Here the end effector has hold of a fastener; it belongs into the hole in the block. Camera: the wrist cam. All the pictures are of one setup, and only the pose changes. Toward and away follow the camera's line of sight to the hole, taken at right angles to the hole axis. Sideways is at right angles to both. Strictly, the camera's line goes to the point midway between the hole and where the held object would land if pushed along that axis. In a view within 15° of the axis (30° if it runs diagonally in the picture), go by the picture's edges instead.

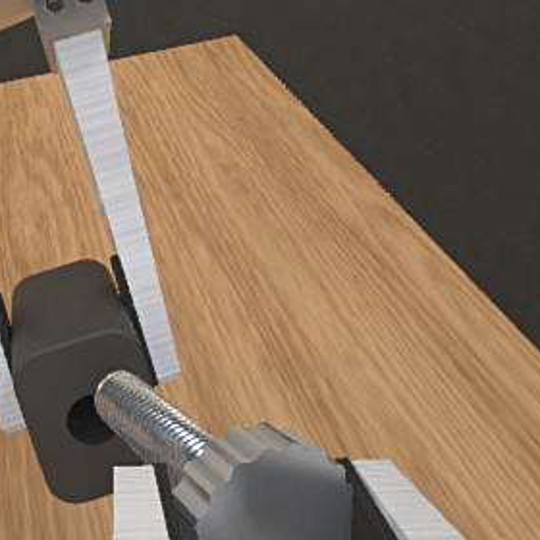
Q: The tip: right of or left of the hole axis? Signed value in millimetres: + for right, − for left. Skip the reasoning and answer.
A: 6.6

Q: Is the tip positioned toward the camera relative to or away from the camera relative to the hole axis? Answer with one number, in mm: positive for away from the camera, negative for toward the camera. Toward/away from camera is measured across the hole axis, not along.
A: -6.9
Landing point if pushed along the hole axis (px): (115, 385)

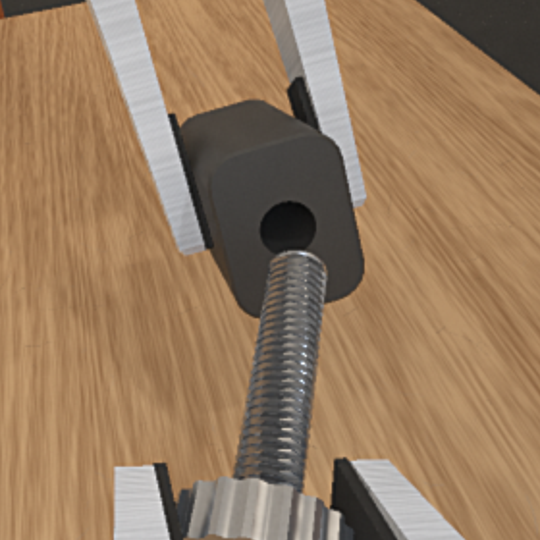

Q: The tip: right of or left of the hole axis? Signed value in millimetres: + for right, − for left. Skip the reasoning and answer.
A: -1.3

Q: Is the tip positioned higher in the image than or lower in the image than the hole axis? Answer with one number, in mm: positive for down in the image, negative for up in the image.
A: 4.5
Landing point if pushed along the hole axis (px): (281, 248)

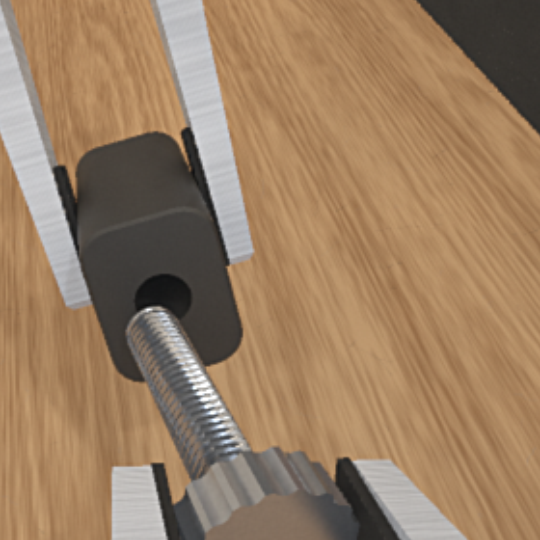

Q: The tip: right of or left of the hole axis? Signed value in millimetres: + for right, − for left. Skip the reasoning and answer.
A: -3.9

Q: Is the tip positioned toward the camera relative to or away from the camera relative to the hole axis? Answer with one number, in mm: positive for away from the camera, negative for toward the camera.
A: 4.3
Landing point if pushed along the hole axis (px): (149, 320)

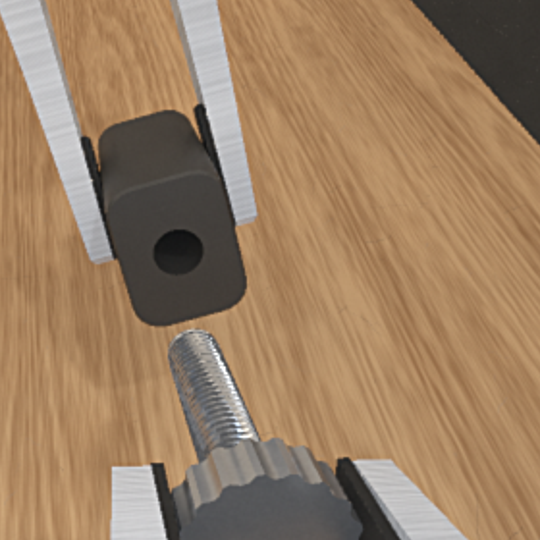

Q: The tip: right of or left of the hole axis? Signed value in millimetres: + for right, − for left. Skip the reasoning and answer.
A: -3.2

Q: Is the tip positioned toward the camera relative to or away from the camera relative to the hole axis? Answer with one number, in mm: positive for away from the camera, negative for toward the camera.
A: 10.0
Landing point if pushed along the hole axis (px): (176, 289)

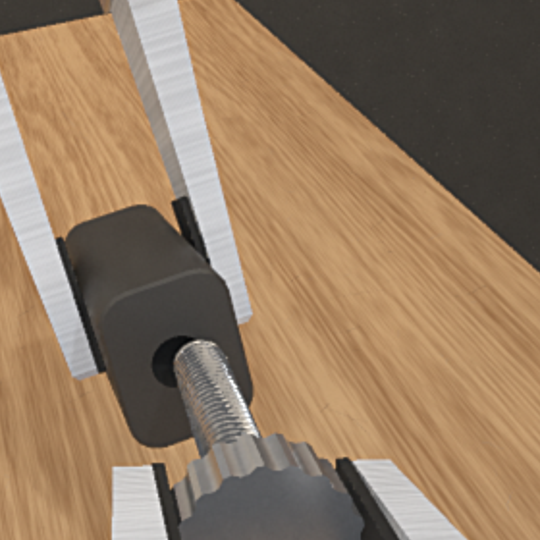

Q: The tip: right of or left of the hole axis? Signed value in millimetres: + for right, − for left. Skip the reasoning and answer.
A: 3.6

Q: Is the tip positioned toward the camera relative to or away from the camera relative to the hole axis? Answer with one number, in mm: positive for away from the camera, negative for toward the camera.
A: 2.4
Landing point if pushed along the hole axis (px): (198, 361)

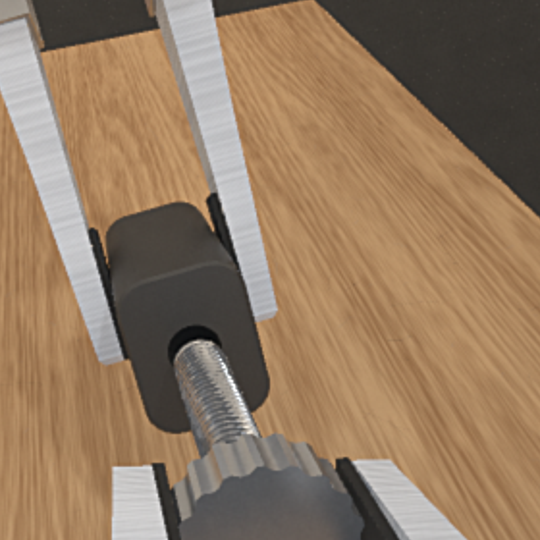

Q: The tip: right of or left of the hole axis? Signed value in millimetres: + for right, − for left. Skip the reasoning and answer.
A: 0.0

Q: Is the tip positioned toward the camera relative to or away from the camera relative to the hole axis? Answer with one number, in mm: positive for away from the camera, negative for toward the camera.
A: 0.0
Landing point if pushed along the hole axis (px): (194, 350)

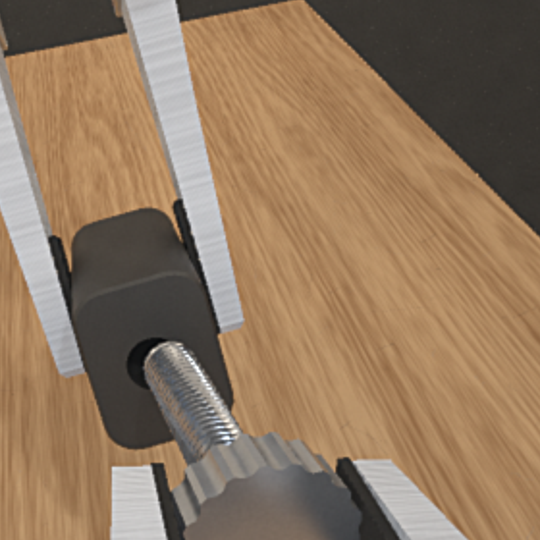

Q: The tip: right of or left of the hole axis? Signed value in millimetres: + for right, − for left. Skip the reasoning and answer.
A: 3.0

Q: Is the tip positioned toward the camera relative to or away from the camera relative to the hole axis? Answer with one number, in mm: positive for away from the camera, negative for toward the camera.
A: 0.9
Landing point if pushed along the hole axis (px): (168, 364)

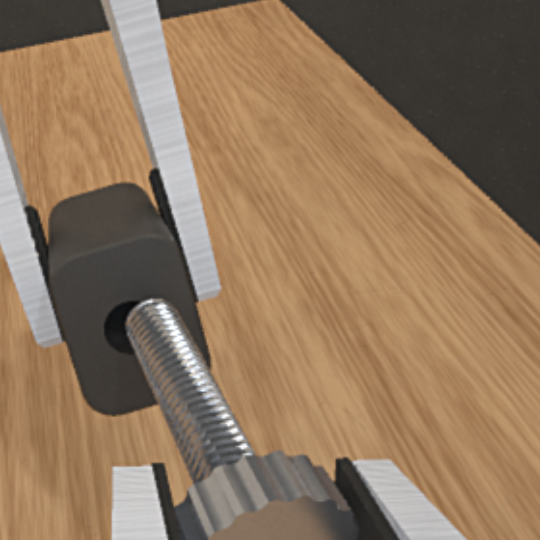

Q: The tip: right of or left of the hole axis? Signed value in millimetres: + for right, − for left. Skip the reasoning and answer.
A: 4.5

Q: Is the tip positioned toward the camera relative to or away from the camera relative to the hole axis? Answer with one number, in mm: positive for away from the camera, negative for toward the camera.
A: -2.3
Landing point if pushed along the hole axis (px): (148, 312)
